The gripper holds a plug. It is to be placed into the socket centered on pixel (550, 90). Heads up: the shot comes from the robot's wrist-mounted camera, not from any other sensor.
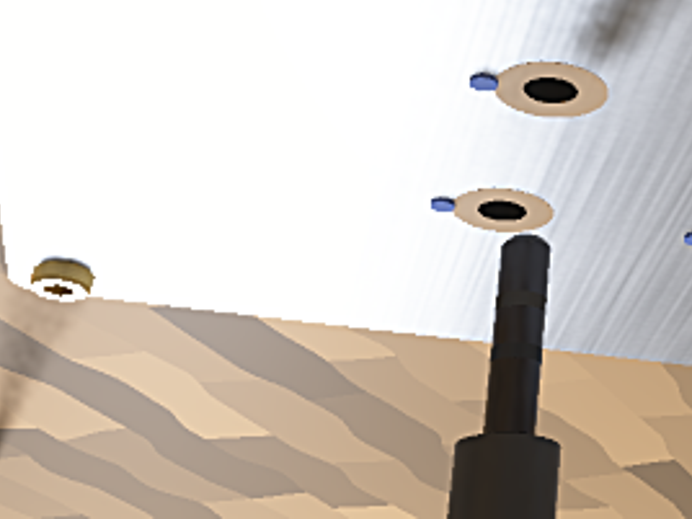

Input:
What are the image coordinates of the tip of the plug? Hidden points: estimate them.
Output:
x=526, y=239

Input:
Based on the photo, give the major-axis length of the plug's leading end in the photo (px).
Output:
35 px

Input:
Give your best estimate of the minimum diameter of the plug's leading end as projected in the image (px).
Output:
12 px

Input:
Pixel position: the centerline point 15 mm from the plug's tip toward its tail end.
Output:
x=506, y=462

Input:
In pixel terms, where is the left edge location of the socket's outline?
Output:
x=523, y=87

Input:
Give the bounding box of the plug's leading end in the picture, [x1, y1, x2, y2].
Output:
[509, 233, 544, 245]

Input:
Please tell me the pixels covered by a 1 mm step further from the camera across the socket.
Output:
6.8

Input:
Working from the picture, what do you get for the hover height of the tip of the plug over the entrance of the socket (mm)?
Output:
8 mm

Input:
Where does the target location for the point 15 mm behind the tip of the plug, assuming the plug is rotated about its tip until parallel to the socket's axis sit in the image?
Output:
x=499, y=457

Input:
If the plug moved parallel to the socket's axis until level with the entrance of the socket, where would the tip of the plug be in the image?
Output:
x=539, y=140

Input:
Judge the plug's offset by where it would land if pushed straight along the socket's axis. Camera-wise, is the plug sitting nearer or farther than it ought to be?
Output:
farther

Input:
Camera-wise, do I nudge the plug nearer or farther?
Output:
nearer

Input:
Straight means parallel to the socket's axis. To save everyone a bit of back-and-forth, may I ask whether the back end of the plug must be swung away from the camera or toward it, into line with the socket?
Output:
Toward

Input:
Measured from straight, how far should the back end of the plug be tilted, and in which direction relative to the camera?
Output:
4°, toward the camera

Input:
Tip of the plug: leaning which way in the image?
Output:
Left

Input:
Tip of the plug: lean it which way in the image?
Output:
Right
